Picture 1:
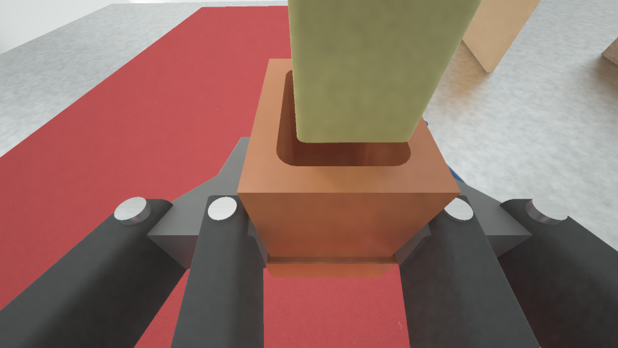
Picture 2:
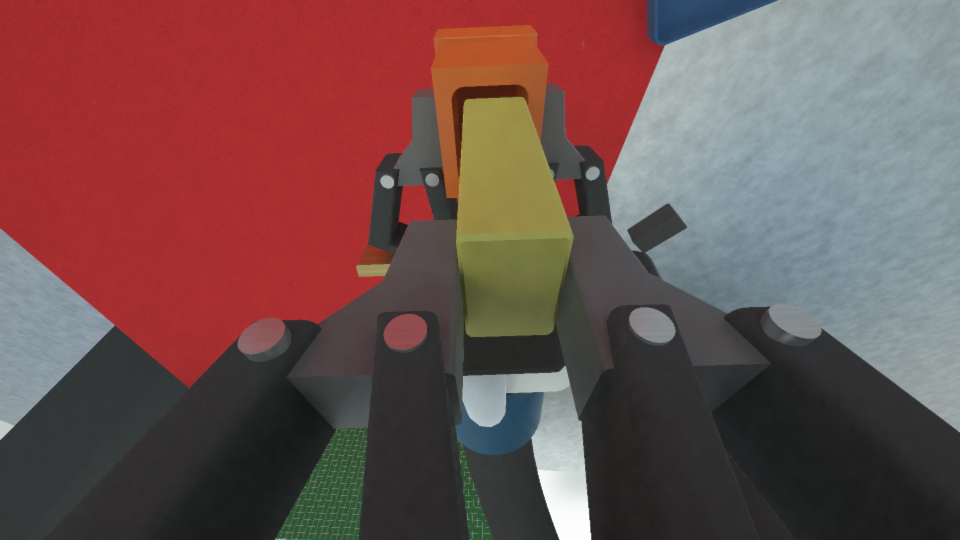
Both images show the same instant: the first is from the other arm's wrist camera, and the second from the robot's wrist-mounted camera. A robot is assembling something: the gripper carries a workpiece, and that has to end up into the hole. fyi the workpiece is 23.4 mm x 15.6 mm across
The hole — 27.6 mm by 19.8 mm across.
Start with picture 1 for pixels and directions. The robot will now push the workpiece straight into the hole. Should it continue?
Yes. It's lined up and straight, so guide it straight in.
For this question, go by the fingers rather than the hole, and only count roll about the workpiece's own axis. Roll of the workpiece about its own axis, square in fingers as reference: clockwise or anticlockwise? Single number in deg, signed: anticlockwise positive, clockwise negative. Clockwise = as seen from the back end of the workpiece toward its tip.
1
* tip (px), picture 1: (344, 96)
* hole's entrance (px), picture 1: (337, 106)
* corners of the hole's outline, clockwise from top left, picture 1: (286, 67), (377, 67), (417, 166), (273, 166)
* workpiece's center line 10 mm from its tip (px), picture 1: (354, 29)
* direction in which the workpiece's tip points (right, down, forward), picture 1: [0.00, 0.60, 0.80]
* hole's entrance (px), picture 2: (490, 140)
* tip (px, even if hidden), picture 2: (494, 143)
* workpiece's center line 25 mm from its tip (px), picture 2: (500, 190)
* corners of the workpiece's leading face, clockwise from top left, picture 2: (466, 101), (522, 98), (518, 178), (470, 180)
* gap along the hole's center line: 1.9 mm
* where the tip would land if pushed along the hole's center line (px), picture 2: (494, 140)
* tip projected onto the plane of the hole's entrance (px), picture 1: (343, 106)
